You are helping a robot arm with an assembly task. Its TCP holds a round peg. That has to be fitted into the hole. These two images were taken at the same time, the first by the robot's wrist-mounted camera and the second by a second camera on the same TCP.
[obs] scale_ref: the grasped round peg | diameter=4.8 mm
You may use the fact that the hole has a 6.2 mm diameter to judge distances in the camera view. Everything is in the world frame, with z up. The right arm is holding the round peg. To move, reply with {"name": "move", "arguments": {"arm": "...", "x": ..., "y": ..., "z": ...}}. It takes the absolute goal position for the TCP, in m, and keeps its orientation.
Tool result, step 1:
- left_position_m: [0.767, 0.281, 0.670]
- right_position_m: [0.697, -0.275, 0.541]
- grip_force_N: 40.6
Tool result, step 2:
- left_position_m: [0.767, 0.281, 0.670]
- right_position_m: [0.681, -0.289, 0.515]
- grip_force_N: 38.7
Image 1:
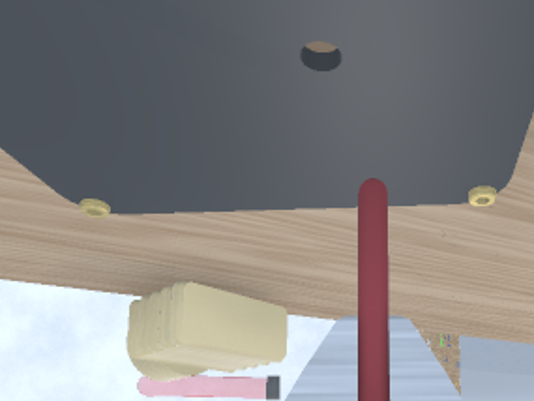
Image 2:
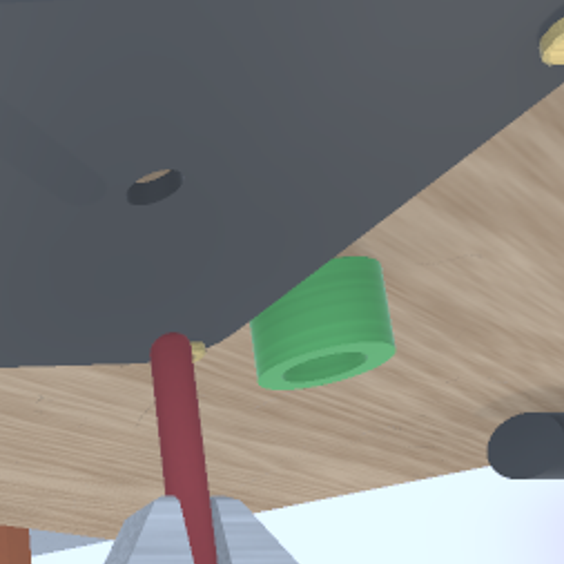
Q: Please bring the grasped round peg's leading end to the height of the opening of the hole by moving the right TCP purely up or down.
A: {"name": "move", "arguments": {"arm": "right", "x": 0.681, "y": -0.289, "z": 0.502}}
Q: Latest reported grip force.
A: 38.7 N
